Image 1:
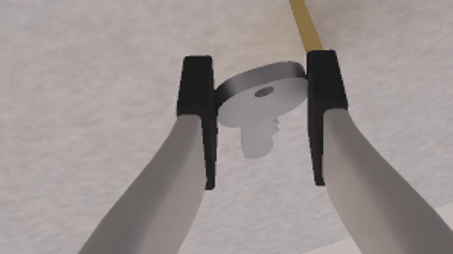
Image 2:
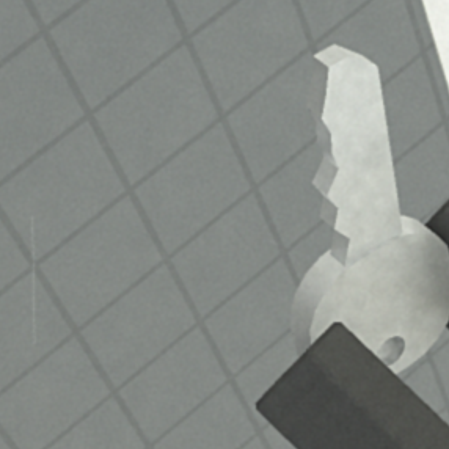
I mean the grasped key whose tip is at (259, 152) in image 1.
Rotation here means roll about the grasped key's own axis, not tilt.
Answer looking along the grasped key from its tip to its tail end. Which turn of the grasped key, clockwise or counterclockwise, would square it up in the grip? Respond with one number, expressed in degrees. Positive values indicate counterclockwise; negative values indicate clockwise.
+16
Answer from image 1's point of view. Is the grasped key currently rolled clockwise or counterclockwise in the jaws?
Counterclockwise
